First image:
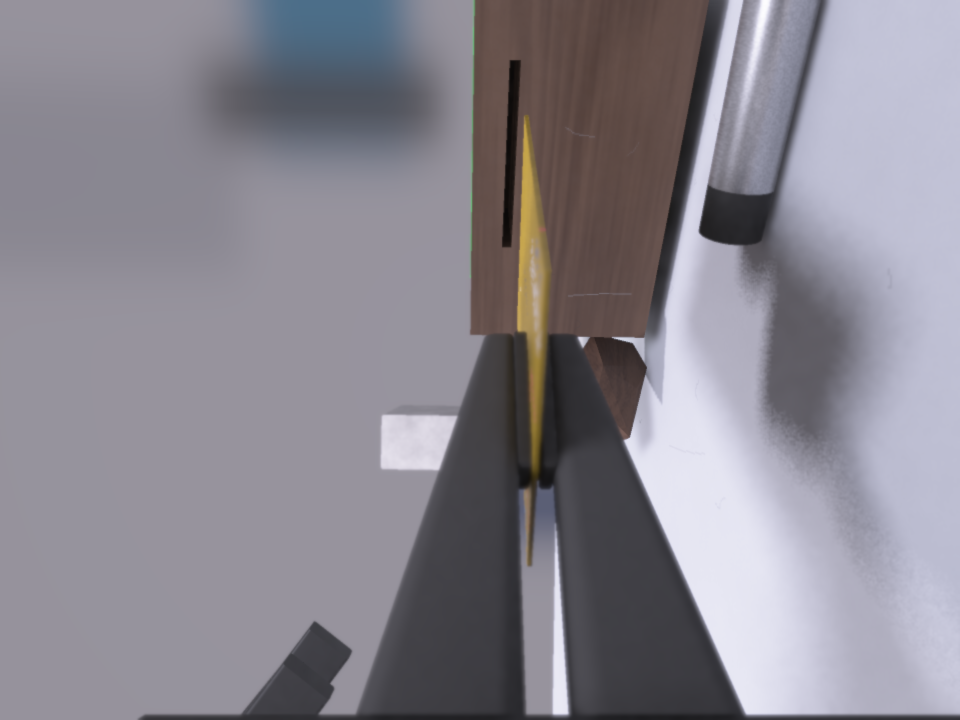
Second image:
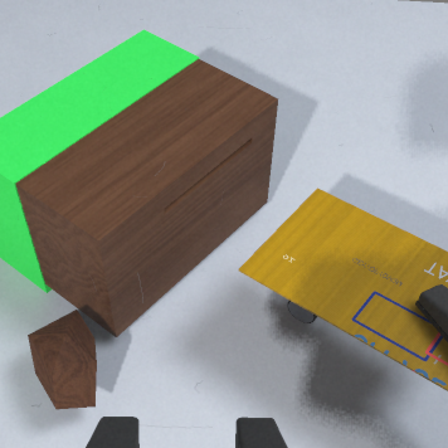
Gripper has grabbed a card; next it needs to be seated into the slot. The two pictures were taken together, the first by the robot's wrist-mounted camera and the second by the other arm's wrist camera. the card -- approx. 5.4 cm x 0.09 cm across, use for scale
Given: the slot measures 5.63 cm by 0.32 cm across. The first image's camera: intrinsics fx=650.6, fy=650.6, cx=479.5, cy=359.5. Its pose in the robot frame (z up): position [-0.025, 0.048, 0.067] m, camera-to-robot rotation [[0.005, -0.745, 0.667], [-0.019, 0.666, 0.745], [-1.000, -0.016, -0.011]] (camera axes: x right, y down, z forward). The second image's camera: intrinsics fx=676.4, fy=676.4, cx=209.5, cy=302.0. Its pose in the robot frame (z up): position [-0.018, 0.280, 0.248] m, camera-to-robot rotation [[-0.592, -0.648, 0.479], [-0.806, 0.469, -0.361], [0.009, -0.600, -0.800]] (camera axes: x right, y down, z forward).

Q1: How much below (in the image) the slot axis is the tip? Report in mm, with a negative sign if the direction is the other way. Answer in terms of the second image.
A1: 4.3

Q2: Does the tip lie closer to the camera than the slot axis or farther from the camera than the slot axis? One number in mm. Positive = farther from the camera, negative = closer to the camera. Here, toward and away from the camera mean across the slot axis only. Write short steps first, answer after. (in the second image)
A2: The second image: tip at x=279, y=227, slot at x=210, y=174
The first image: tip at x=522, y=225, slot at x=510, y=161
Let g be the gap along the axis, d the offset away from the second image's camera, and s the offset downward in the second image
s ≈ 4.3 mm
In the second image it looks 33.6 mm out along the axis: 0.88 g + 0.47 d = 33.6
In the first image it looks 1.0 mm across the axis (right is positive): 0.87 d + 0.5 s = 1.0
Solving: g = 38.9 mm, d = -1.3 mm
So: -1.3

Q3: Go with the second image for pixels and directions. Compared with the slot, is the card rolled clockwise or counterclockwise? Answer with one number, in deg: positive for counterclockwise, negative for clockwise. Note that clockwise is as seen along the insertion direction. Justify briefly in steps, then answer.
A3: Across its tip, its midline runs from x=240, y=267 to x=315, y=190
Matched to the slot, that would run from x=240, y=266 to x=315, y=191
So it's rolled about 1° counterclockwise
So: 1

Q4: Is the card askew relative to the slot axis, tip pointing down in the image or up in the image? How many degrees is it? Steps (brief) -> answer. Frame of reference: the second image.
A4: Tip at x=279, y=227
50 mm back along its center line: x=393, y=287
If it were straight, that would be at x=390, y=293
The difference has a component of 6.1 px up in the image
At about 2.8 px/mm, that's 6.1 / 2.8 = 2.2 mm
Its tail end leans asin(2.2 / 50) = 3° that way, so its tip points down in the image
So: 3 deg down
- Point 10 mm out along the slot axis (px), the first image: x=512, y=172
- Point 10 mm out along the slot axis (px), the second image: x=229, y=185
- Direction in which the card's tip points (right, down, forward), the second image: [-0.79, -0.48, 0.39]
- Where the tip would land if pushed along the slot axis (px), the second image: x=203, y=182
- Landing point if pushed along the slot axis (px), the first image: x=515, y=175
